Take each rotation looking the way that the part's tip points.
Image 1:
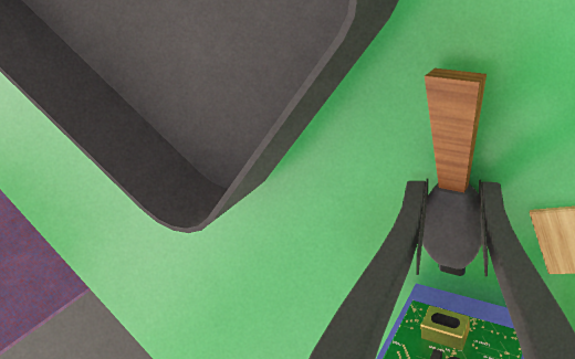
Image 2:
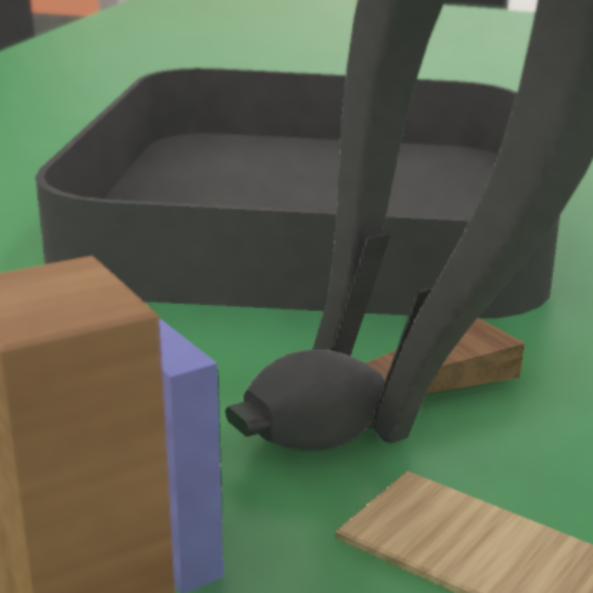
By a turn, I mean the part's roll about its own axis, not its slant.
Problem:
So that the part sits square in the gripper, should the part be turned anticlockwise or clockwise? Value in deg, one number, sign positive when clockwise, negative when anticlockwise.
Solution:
-18
